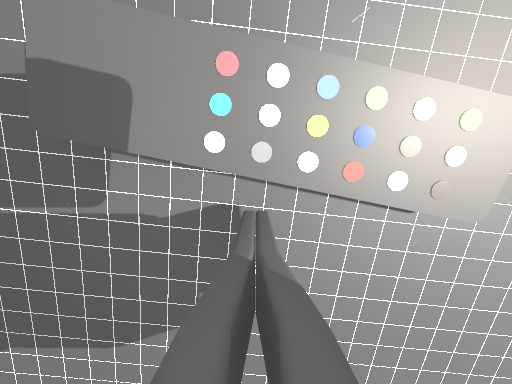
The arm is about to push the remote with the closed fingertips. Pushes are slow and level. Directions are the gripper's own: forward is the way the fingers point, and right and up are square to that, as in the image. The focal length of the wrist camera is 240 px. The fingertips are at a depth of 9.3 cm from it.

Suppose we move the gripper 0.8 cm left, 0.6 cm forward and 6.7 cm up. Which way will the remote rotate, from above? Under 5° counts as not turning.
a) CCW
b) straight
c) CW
c
